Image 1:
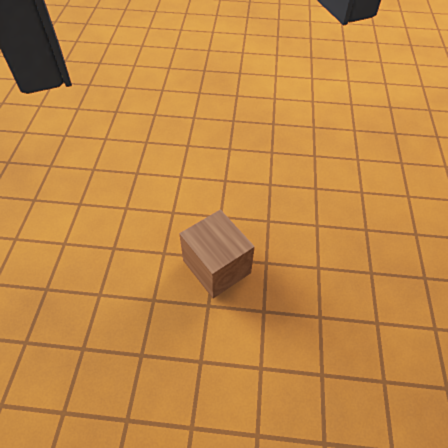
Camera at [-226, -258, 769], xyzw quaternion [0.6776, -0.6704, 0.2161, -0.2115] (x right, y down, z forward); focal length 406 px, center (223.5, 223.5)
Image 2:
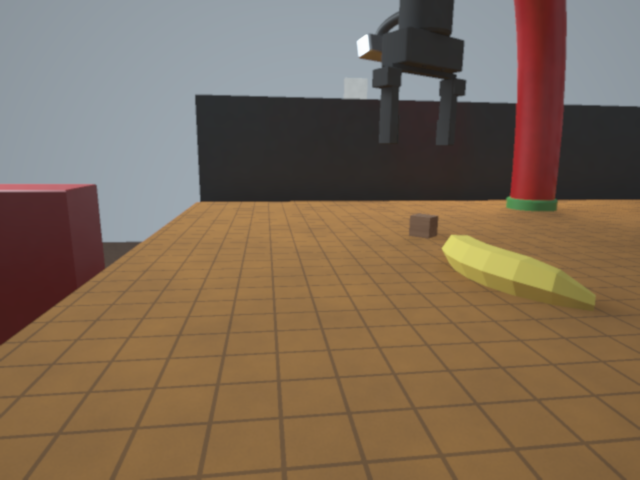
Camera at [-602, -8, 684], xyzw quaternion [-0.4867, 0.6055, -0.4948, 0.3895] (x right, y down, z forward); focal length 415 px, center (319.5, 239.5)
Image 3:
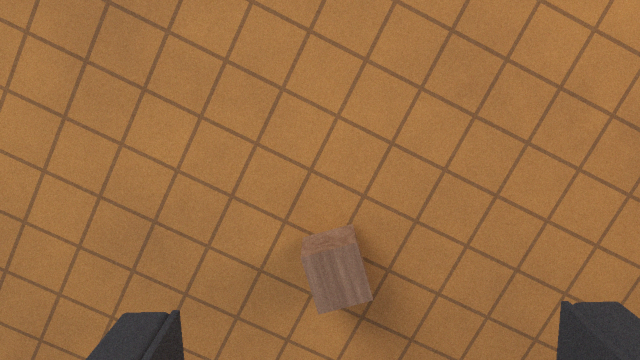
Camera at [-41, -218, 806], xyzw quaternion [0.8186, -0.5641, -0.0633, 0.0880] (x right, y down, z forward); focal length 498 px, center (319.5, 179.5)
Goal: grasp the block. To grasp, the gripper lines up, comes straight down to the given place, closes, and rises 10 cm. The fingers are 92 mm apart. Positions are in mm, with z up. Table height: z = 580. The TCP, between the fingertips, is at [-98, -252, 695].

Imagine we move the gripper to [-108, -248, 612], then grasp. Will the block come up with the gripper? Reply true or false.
false
